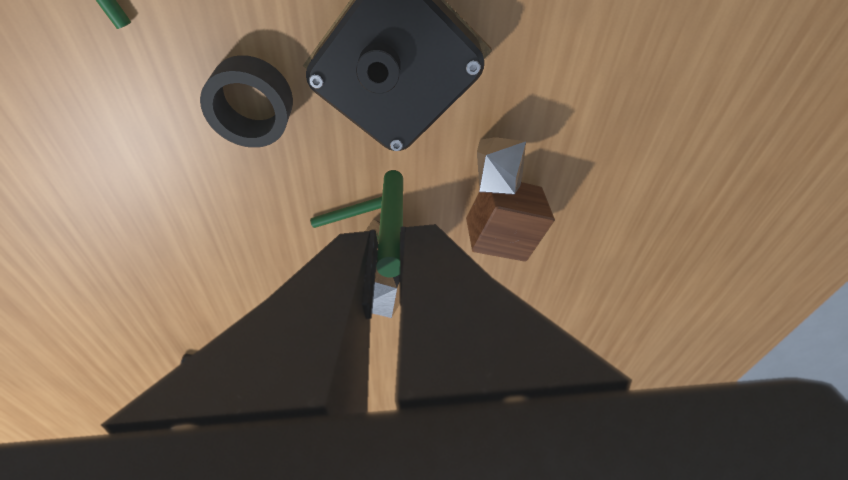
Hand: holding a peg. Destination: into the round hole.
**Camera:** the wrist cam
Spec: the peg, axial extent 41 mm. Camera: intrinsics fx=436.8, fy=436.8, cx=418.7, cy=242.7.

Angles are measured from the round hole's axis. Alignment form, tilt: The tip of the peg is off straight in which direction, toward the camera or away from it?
The tip is off straight by 6° away from the camera.

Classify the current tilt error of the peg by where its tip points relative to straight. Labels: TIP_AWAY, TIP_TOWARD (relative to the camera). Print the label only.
TIP_AWAY

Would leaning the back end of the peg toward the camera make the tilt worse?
Yes

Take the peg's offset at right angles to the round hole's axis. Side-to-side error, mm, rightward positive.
10.1 mm

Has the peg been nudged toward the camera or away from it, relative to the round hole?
Away from it
